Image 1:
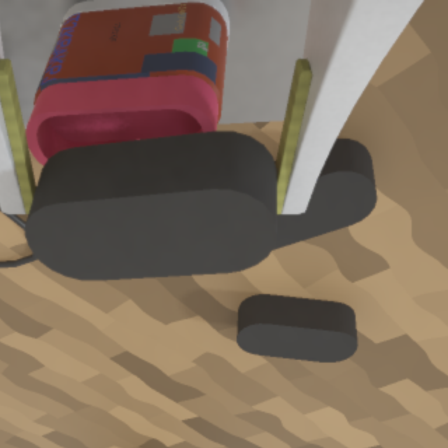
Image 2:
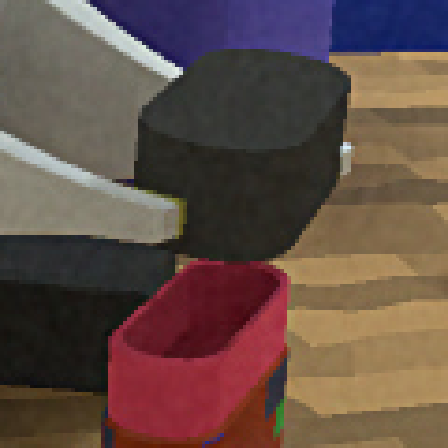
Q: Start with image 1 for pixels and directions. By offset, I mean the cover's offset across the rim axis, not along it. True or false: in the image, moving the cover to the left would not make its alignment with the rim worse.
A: True

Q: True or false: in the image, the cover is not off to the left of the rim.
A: True

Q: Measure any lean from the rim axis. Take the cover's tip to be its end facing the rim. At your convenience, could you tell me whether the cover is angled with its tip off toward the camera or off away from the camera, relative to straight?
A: Toward

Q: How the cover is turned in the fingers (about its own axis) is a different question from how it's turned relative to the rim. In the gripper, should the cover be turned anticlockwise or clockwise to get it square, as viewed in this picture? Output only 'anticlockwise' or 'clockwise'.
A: clockwise

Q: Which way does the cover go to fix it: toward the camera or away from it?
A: Away from the camera, 2 mm.

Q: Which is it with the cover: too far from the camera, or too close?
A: Too close to the camera, 2 mm.

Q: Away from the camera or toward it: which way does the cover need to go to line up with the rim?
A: away

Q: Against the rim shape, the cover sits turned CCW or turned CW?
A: CCW

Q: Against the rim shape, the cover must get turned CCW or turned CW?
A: CW
